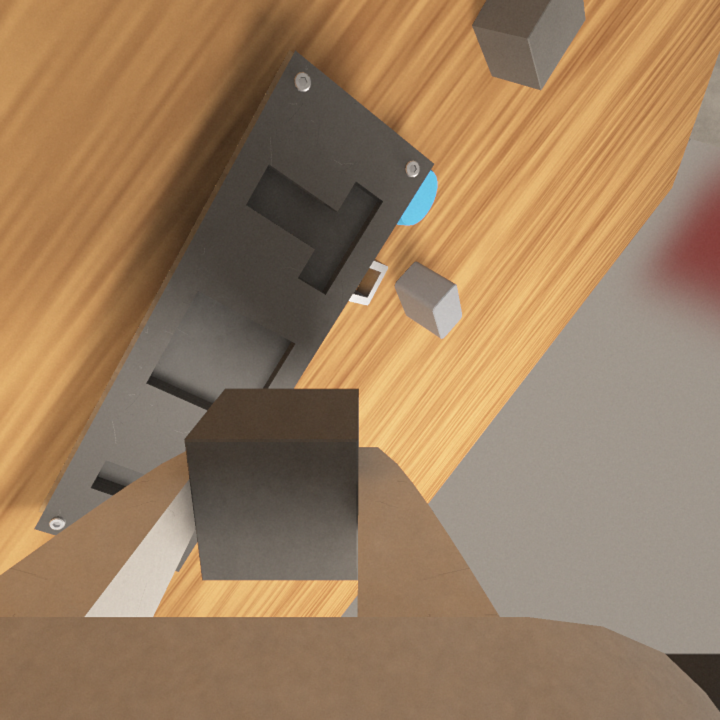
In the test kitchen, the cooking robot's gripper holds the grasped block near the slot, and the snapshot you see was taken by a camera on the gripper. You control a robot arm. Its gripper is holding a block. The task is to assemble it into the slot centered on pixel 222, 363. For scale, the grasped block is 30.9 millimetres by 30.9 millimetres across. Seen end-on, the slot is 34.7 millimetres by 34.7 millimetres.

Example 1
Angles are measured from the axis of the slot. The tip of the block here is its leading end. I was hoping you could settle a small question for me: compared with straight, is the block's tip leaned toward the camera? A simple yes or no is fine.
No
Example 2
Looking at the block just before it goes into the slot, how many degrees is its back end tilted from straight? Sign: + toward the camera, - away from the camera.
+2°
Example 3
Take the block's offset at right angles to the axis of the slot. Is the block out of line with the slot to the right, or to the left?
right
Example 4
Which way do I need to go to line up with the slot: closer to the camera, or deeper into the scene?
Closer to the camera.
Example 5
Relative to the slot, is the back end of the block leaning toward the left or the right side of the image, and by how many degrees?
Toward the left side, 13 degrees
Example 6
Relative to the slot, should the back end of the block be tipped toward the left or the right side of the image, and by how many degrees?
Toward the right side, 13 degrees
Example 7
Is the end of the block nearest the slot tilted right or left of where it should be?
right
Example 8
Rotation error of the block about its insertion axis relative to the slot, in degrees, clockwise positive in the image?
-33
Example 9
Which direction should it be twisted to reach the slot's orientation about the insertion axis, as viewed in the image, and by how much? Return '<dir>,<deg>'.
clockwise,33
